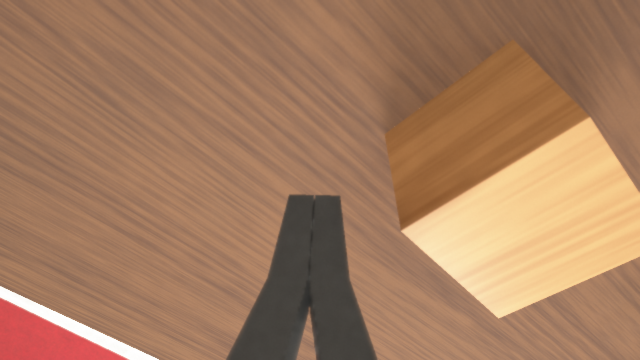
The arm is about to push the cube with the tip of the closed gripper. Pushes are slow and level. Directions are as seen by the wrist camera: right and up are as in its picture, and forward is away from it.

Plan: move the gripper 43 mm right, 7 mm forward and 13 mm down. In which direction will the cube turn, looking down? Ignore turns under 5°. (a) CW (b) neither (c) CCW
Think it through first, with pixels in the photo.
The push goes from (314, 211) to (461, 251).
In the photo, it goes mostly right.
The center of mass is at (505, 179). Projected to the push's height, it's at (525, 217).
The push's line passes below the center of mass.
Pushing right, below the center of mass, turns it counterclockwise.
Answer: c

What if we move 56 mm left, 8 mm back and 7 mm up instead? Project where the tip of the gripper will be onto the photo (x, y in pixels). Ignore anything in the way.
(98, 185)

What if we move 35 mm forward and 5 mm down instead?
(315, 218)

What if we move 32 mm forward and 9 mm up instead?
(315, 178)

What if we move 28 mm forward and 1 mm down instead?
(315, 209)

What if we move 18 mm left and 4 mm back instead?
(249, 212)

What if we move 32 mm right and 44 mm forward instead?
(399, 202)

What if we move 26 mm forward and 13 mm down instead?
(315, 243)

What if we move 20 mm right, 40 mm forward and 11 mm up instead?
(370, 174)
